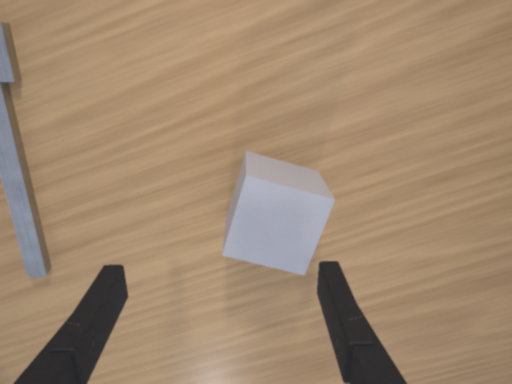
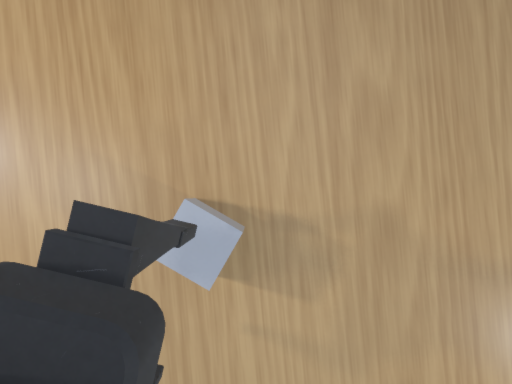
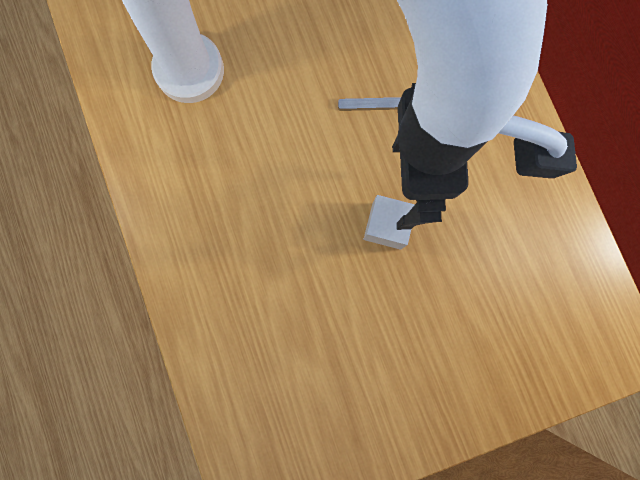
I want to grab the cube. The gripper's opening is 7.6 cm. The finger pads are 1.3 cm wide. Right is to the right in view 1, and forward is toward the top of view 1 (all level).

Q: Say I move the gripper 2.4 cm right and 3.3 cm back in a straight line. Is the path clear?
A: Yes
